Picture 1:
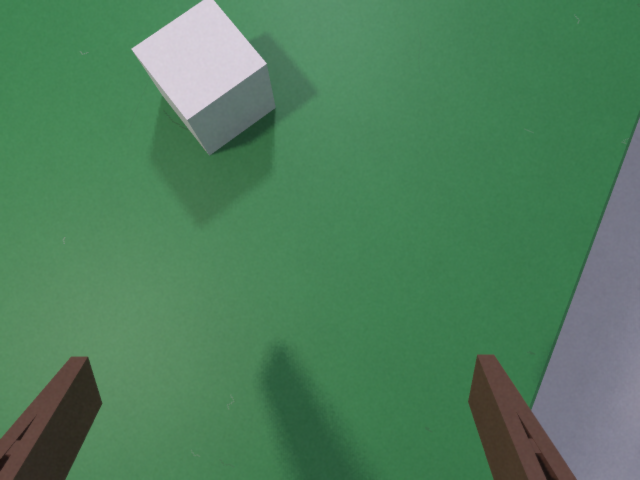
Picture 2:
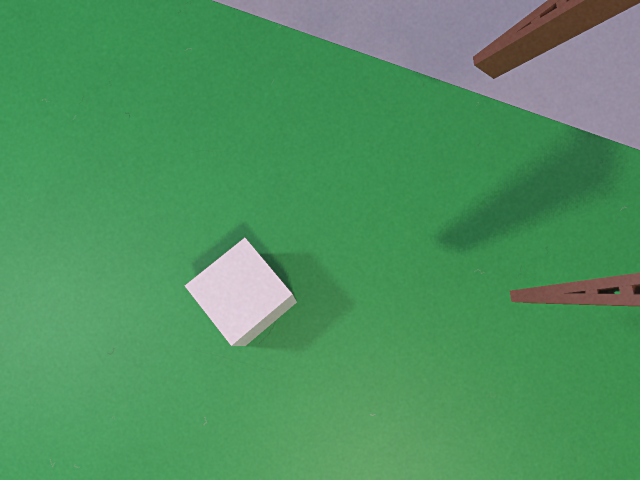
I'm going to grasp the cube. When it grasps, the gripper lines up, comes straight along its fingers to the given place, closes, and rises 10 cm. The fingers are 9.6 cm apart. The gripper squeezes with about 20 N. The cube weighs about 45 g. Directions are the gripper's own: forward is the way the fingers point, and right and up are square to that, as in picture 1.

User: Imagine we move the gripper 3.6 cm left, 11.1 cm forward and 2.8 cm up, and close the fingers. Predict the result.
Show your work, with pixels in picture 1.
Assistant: Open fingertips: [98, 140] and [325, 139]
Their height above the table: 1.0 cm
Way in: clear.
The fingers overlap it by 1.3 cm from their tips.
They meet a corner or a slope.
That's too steep for friction to hold.
Answer: It slips out as the fingers close.

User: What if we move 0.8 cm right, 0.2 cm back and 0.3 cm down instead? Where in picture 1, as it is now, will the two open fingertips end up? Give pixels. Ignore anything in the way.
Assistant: [124, 394] and [502, 393]

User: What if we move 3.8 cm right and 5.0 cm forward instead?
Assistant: [264, 272] and [544, 271]
